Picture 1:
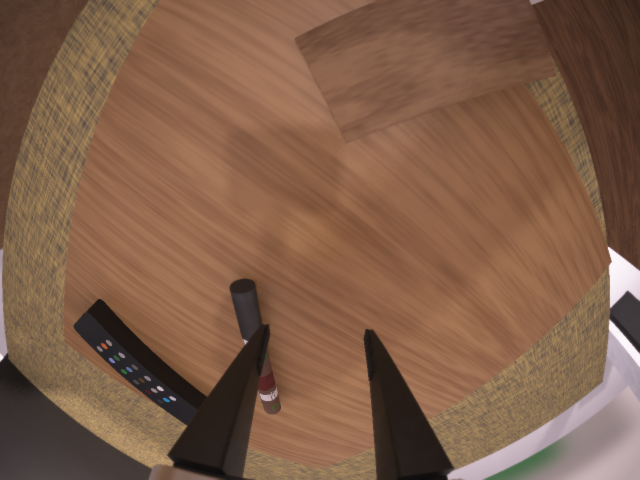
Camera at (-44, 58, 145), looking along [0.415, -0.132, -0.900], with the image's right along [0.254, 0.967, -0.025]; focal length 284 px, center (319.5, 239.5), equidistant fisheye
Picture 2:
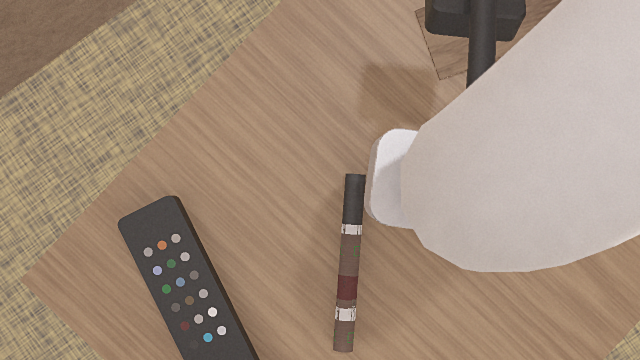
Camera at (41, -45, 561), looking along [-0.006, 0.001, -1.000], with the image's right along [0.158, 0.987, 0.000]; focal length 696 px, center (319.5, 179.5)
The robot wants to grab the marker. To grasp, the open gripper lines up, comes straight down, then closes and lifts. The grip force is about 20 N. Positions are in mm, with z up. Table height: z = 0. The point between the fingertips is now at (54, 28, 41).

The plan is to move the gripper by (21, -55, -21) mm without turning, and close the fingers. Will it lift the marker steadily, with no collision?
No

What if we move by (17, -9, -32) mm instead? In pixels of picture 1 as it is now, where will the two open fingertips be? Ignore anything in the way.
(274, 316) and (349, 319)

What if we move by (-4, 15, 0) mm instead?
(295, 319) and (392, 322)

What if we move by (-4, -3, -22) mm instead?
(268, 298) and (353, 303)

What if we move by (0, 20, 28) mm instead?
(303, 368) and (415, 368)
